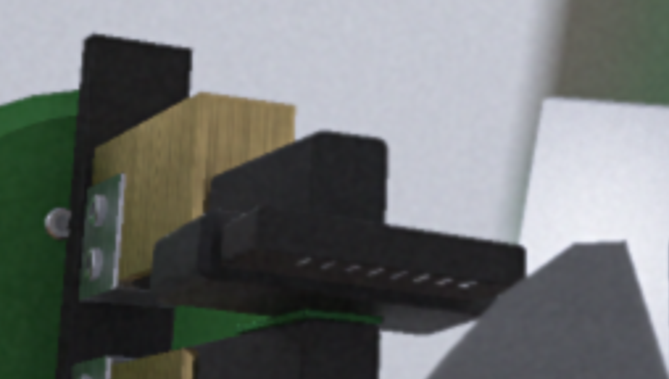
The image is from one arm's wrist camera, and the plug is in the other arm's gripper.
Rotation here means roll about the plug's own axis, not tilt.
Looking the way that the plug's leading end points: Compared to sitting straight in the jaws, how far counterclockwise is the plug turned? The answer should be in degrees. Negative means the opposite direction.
3

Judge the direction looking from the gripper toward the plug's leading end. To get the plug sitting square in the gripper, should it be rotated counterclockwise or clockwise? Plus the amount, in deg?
clockwise, 3 degrees

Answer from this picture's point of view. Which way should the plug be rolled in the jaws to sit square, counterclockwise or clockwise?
counterclockwise

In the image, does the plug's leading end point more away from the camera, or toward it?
toward

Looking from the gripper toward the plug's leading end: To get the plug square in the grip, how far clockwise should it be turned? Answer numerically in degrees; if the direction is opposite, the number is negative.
3
